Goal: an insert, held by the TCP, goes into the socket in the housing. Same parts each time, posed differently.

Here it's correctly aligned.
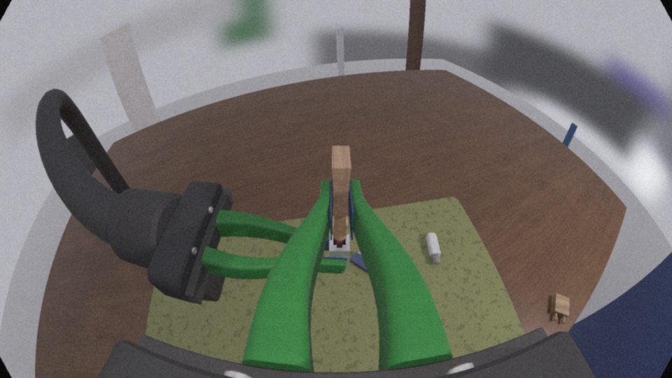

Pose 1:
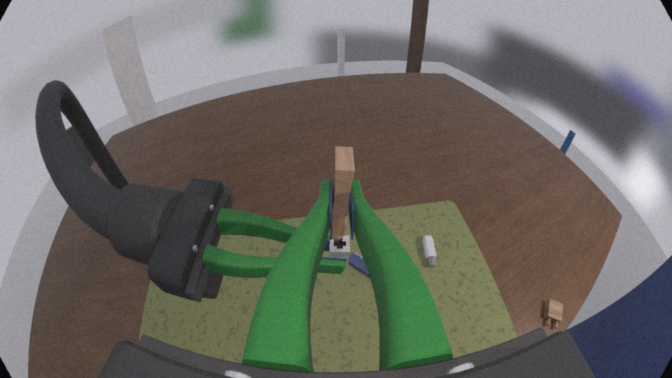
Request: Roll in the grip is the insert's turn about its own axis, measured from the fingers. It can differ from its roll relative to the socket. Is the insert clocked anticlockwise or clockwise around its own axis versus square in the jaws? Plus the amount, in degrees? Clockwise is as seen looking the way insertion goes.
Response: 0°
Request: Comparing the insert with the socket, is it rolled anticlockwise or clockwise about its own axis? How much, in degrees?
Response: anticlockwise, 1°
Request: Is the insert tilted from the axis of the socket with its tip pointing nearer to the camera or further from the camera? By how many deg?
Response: further, 2°
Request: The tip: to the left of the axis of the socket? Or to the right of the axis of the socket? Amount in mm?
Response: left, 2.4 mm
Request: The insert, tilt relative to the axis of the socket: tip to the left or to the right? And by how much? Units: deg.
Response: left, 1°

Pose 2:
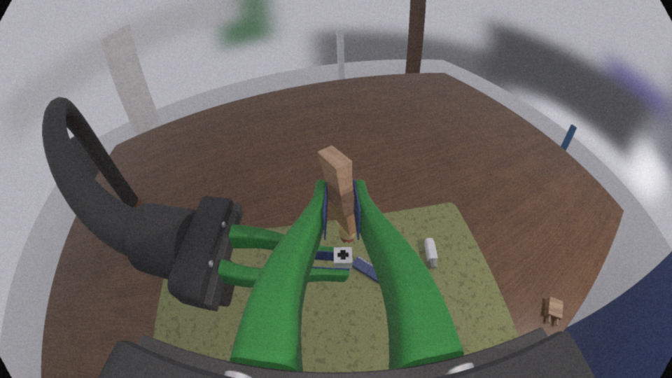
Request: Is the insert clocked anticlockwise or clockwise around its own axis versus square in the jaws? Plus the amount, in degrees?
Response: anticlockwise, 32°
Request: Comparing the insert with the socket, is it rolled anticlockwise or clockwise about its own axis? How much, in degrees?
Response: anticlockwise, 32°
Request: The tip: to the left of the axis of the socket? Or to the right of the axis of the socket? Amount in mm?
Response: right, 2.3 mm
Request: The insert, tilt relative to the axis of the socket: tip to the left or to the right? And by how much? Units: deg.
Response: right, 7°
